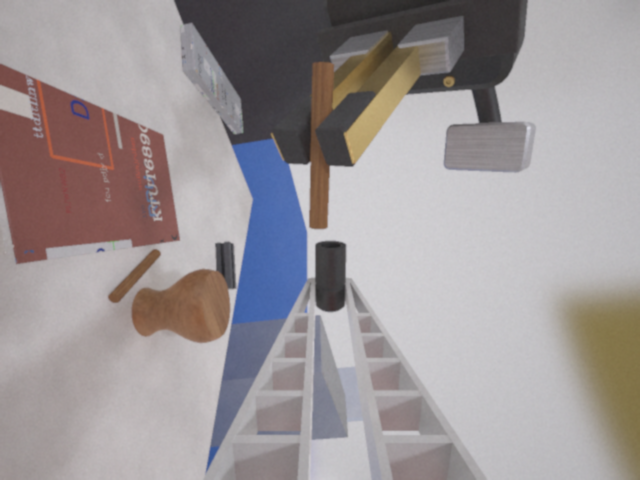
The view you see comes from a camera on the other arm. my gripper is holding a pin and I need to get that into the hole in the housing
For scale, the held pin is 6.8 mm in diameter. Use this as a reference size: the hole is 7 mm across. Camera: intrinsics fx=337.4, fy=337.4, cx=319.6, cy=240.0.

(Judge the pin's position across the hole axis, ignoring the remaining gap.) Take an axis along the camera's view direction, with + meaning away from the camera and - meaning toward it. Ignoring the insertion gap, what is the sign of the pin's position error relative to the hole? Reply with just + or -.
+
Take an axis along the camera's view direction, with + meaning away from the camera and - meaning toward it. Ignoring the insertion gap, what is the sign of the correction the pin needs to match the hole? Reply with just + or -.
-
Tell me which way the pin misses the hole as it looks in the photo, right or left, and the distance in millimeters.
Left, 4 millimeters
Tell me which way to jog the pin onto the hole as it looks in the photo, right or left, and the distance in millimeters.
Right, 4 millimeters
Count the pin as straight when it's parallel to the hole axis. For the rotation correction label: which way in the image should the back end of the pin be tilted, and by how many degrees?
Left, 2°
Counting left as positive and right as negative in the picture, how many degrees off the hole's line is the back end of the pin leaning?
-2°
